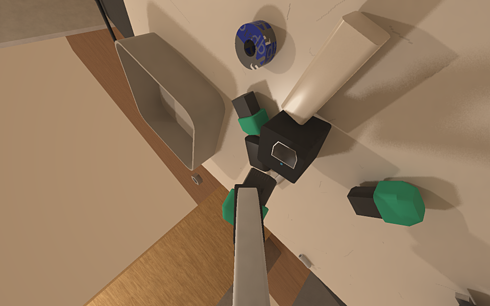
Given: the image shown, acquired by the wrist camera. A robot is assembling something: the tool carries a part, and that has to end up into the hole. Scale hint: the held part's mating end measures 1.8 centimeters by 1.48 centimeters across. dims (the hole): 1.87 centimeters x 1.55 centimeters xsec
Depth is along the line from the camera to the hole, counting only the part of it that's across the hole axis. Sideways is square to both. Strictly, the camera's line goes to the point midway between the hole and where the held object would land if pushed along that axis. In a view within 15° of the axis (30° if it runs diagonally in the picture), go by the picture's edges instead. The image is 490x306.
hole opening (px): [284, 154]
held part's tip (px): [263, 174]
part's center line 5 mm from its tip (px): [260, 180]
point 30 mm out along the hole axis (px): [257, 180]
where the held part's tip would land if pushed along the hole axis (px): [283, 155]
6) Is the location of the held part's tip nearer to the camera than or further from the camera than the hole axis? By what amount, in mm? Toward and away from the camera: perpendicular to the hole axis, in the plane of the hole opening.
further, 2 mm
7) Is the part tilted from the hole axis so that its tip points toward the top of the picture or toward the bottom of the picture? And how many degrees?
up, 17°
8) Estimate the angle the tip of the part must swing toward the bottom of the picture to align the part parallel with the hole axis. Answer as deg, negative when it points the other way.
17
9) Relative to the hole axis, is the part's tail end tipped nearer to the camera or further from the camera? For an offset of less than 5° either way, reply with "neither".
further
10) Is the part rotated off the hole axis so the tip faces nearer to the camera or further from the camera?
nearer
